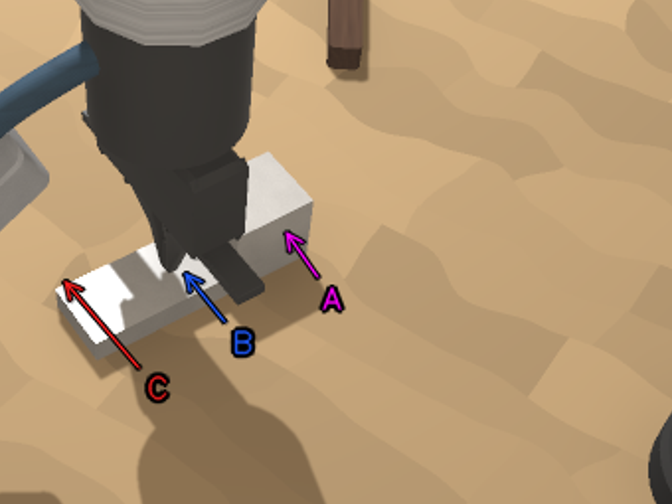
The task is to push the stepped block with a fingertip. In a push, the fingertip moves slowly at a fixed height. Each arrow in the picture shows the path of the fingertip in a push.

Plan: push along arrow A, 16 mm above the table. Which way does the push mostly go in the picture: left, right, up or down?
up

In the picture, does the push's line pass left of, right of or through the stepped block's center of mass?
Right of it

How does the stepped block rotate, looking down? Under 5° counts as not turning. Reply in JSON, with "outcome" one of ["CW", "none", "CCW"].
{"outcome": "CCW"}
